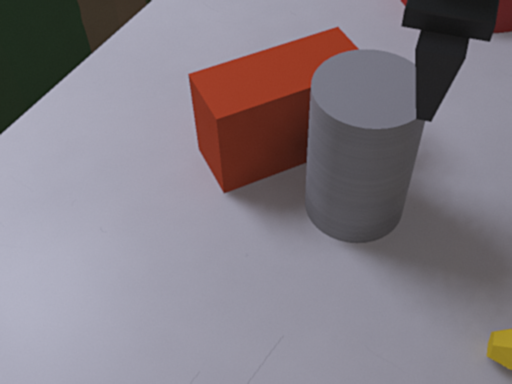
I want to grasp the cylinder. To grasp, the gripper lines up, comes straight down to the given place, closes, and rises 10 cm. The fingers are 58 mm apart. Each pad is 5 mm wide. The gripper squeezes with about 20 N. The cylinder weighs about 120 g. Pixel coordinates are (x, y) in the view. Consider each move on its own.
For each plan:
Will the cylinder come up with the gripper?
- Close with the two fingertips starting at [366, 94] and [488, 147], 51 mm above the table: No.
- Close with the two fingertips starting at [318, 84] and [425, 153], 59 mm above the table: Yes.
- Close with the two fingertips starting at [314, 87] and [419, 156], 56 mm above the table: Yes.
